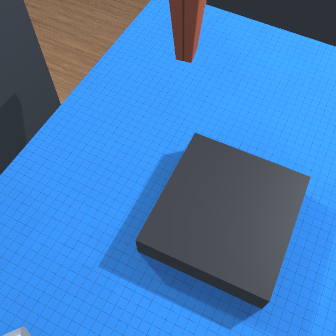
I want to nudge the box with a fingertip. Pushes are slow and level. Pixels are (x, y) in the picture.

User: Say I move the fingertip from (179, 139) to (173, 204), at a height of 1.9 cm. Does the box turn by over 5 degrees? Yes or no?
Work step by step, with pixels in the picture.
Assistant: In the picture, it goes mostly down.
The center of mass is at (225, 213).
The push's line passes left of the center of mass.
Pushing down, left of the center of mass, turns it counterclockwise.
Answer: Yes
